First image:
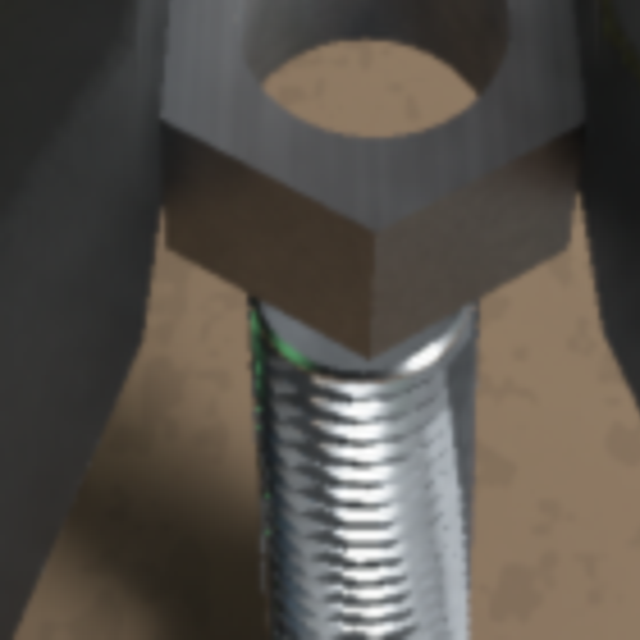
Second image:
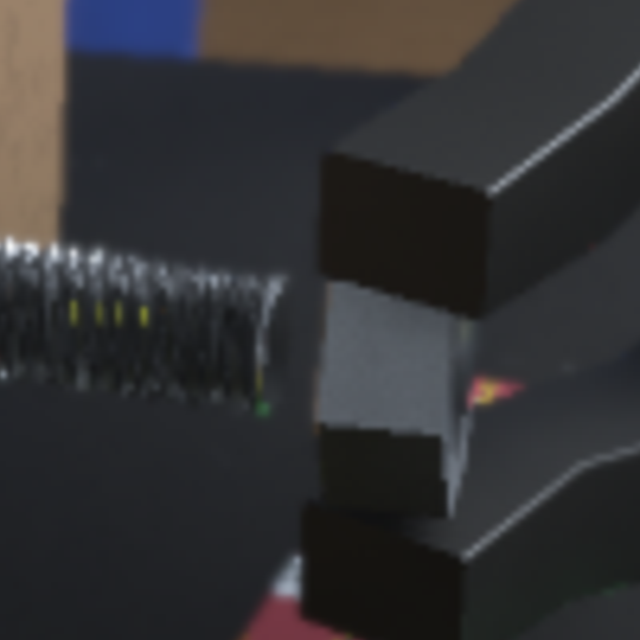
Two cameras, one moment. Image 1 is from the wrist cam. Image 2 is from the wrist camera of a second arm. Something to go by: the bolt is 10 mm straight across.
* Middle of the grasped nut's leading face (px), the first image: (366, 149)
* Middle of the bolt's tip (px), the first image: (362, 267)
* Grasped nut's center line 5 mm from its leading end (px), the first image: (370, 72)
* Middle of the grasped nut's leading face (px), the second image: (337, 366)
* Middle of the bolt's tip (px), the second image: (277, 347)
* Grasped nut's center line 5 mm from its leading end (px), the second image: (409, 373)
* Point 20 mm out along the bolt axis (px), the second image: (565, 387)
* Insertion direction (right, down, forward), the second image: [-0.97, -0.09, 0.23]
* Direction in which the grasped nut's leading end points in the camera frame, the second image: [-0.97, -0.05, 0.22]
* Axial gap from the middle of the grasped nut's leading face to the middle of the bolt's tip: 4.6 mm
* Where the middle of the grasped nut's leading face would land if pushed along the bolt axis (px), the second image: (270, 356)
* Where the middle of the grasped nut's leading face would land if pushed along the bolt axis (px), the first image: (367, 217)
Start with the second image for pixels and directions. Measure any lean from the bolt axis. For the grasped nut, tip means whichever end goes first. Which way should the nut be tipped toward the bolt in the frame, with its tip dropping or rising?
rising
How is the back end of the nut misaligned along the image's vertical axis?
Tilted up
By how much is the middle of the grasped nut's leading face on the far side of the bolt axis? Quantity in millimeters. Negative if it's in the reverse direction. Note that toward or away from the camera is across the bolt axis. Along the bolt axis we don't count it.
-2.2
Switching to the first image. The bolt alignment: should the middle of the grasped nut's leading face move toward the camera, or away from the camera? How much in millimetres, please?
2.3 mm toward
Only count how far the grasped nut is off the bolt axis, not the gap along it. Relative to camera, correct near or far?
Near
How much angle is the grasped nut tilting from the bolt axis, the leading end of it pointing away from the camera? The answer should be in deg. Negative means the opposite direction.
1
